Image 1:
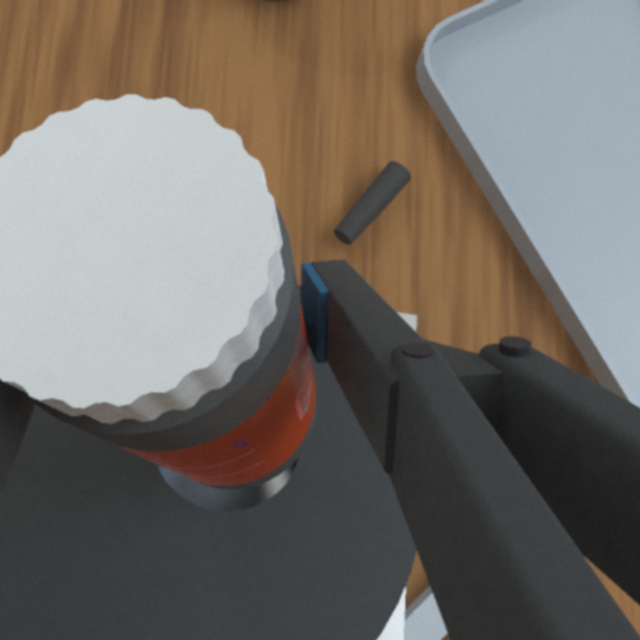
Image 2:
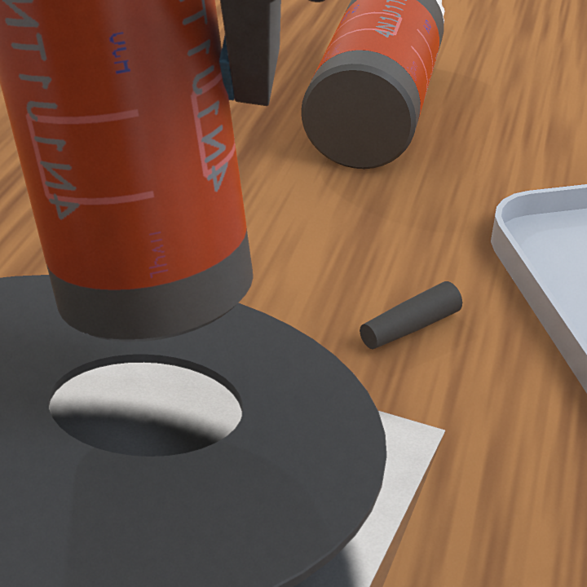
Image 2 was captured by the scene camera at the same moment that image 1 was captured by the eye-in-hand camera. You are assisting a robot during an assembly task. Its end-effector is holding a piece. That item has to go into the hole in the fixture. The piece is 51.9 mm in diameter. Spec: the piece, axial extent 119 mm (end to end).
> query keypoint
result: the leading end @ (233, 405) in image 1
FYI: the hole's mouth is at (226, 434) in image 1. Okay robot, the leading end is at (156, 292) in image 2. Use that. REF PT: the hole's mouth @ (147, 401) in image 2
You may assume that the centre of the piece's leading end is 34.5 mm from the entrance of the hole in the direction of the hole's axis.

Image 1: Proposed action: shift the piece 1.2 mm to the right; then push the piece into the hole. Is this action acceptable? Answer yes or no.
No. That move goes the wrong way. Tilt the piece's back end 10° to the right and 9° further from the camera, pivoting on its leading end. Move the piece 1.2 mm to the left. Then guide it straight in.

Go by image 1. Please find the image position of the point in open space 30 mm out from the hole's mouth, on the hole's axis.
(228, 407)

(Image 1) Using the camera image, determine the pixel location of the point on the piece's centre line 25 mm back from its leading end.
(219, 387)

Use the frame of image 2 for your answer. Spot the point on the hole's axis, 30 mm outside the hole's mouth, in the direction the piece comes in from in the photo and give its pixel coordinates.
(152, 305)

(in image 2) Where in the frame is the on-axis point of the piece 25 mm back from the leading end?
(140, 207)

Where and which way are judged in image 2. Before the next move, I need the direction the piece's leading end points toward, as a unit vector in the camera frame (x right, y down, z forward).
[0.10, 0.86, 0.50]

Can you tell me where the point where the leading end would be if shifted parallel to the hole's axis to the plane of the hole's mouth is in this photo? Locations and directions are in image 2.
(150, 403)

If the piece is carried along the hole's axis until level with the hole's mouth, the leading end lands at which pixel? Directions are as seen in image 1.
(229, 436)

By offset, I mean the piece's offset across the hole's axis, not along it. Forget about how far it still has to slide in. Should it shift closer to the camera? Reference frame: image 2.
No

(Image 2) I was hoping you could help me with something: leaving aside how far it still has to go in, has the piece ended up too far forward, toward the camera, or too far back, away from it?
forward
